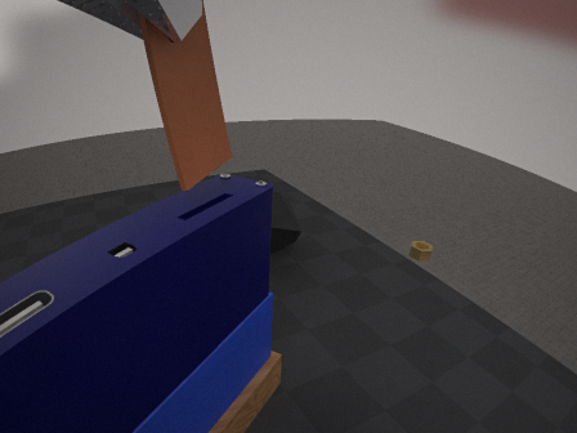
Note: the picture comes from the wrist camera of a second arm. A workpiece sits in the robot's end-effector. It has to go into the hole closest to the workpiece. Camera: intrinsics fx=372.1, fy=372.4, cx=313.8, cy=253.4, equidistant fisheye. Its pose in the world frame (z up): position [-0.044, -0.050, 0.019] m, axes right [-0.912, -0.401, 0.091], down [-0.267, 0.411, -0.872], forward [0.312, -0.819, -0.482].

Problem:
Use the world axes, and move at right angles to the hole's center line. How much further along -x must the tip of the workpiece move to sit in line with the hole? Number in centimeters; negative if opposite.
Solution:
0.0

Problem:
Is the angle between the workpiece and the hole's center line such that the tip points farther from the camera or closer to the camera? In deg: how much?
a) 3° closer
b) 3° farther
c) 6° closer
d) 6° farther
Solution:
d

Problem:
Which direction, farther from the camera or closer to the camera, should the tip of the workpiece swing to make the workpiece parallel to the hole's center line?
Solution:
Closer
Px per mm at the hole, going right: 2.4
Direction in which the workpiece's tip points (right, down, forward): [0.09, 0.79, 0.61]
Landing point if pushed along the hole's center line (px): [209, 204]

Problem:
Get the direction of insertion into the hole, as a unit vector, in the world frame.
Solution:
[0.00, 0.00, -1.00]

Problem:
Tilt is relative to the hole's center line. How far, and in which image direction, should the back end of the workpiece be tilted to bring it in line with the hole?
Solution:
12° to the right
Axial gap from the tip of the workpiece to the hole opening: 1.4 cm
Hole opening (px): [207, 205]
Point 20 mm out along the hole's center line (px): [206, 158]
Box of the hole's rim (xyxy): [176, 193, 234, 220]
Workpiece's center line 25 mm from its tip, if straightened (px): [208, 111]
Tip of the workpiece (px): [208, 172]
